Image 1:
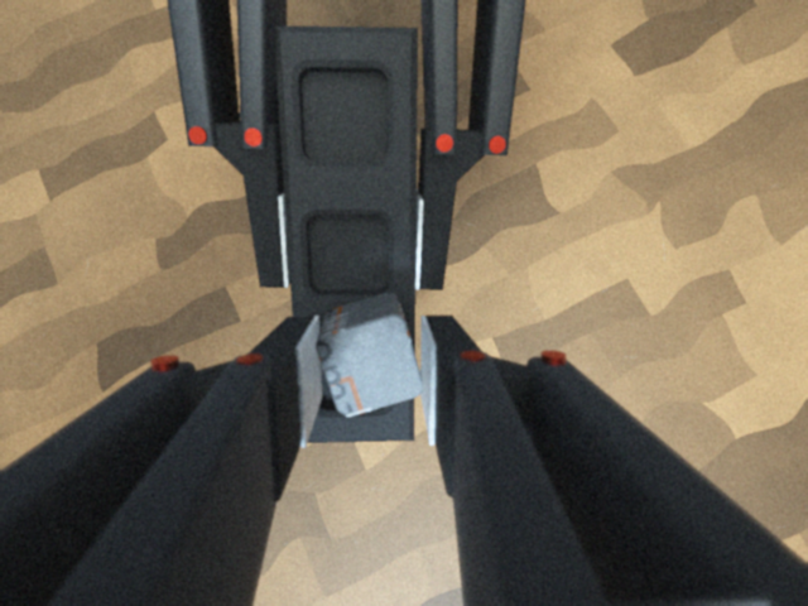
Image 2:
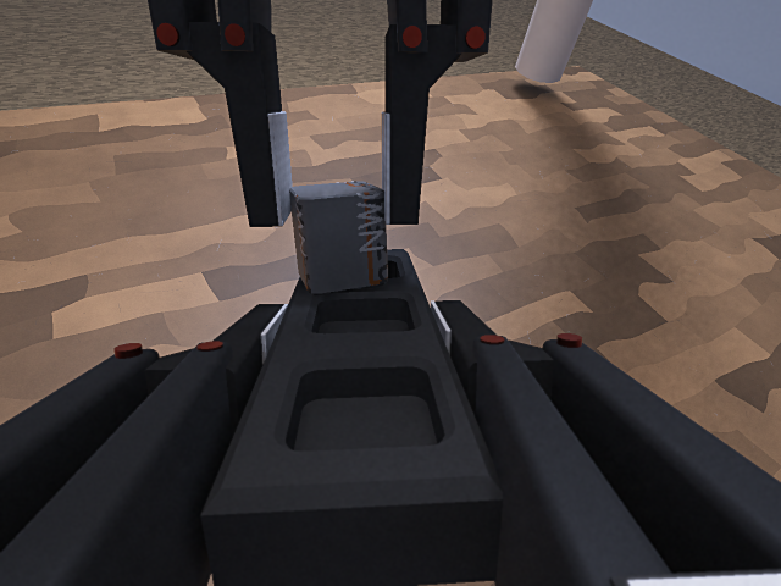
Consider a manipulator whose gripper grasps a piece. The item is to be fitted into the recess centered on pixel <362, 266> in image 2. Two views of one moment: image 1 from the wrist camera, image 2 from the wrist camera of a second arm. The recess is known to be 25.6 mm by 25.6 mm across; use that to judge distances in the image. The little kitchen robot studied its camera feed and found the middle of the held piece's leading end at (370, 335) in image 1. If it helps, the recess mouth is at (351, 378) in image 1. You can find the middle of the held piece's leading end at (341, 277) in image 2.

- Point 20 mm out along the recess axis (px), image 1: (347, 407)
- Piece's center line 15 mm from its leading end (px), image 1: (370, 351)
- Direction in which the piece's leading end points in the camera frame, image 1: [-0.07, -0.24, 0.97]
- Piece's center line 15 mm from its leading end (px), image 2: (338, 231)
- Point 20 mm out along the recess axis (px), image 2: (360, 209)
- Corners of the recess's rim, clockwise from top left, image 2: (328, 257), (395, 256), (401, 276), (322, 278)
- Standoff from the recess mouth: 0.8 mm
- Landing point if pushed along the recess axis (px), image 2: (342, 280)
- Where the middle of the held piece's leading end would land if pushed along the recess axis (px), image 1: (370, 335)

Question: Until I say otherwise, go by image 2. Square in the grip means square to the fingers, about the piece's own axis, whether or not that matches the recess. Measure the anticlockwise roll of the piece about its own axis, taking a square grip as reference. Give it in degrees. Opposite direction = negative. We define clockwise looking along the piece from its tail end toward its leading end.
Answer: 16

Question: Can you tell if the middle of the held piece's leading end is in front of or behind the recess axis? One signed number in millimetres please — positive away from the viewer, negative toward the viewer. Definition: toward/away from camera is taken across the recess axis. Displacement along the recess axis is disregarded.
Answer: -15.2

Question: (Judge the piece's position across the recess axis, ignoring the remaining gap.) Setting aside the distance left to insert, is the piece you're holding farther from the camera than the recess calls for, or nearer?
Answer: Nearer

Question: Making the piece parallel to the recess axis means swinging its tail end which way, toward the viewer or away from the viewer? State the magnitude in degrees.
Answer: 2° away

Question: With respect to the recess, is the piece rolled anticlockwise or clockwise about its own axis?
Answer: Anticlockwise

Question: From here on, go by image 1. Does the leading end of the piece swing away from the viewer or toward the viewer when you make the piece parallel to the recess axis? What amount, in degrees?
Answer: 2° toward

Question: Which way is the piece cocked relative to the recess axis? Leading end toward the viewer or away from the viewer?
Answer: Away

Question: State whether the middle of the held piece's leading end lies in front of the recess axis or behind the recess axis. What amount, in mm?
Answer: 16.1 mm in front

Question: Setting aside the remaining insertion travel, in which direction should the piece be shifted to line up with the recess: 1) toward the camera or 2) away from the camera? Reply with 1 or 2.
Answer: 2
